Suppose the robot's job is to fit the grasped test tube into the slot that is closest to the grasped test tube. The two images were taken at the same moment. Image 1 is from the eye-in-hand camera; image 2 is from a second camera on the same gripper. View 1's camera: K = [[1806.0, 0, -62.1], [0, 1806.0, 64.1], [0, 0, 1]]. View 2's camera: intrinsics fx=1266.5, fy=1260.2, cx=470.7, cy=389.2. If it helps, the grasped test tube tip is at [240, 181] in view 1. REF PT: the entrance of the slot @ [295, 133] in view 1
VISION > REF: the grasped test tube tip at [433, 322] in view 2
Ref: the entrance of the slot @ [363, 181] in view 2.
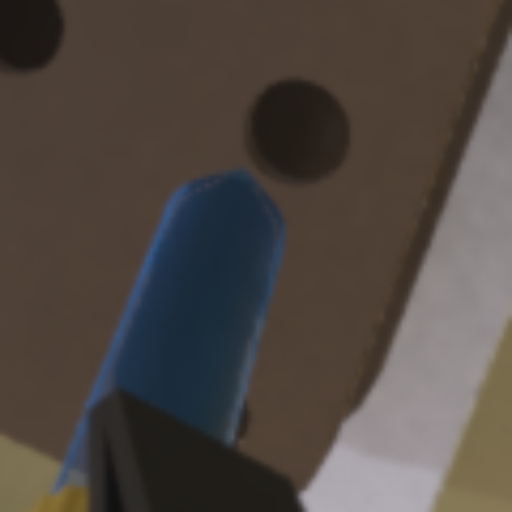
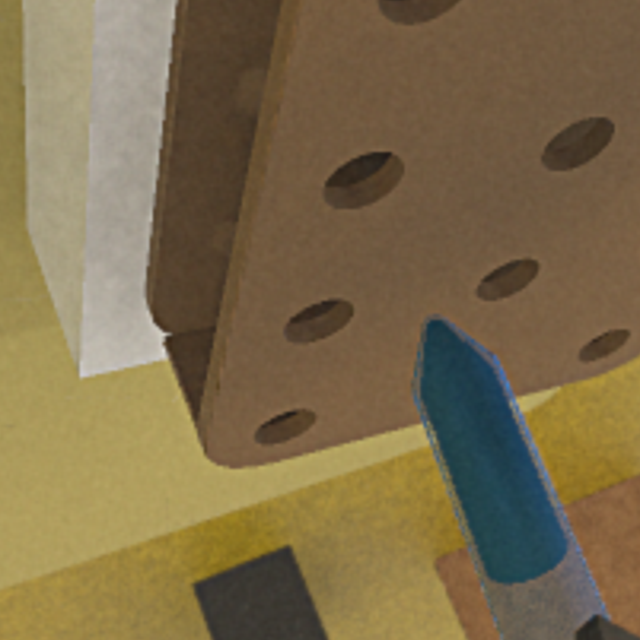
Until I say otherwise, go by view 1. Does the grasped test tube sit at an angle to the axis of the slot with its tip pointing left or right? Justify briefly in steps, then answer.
Tip at [240, 181]
30 mm back along its center line: [193, 324]
If it were straight, that would be at [157, 242]
The difference has a component of 33.1 px right
At about 10.47 px/mm, that's 33.1 / 10.47 = 3.2 mm
Its tail end leans asin(3.2 / 30) = 6° that way, so its tip points left
Answer: left

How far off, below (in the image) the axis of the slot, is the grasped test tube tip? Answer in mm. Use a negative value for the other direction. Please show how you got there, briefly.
Tip at [240, 181], slot at [295, 133]
Gap along the axis ≈ 26.5 mm
Pushed straight in, it lands at [296, 141]
Its miss has a component of 7.9 px toward the bottom of the picture
Scale that way ≈ 8.14 px/mm
Offset = 7.9 / 8.14 = 1.0 mm
Answer: 1.0

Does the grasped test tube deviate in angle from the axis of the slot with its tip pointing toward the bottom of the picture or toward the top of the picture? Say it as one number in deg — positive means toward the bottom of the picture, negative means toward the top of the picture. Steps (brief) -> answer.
Tip at [240, 181]
30 mm back along its center line: [193, 324]
If it were straight, that would be at [157, 242]
The difference has a component of 81.4 px toward the bottom of the picture
At about 10.48 px/mm, that's 81.4 / 10.48 = 7.8 mm
Its tail end leans asin(7.8 / 30) = 15° that way, so its tip points toward the top of the picture
Answer: -15

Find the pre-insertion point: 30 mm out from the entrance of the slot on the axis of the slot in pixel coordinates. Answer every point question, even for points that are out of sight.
[231, 179]

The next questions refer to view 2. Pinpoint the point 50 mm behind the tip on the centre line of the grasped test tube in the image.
[551, 620]

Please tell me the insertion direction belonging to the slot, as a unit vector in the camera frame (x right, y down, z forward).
[-0.41, -0.83, 0.38]

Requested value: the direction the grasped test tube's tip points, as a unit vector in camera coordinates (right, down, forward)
[-0.29, -0.73, 0.62]

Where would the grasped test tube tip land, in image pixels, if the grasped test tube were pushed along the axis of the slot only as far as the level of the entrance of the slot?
[362, 177]
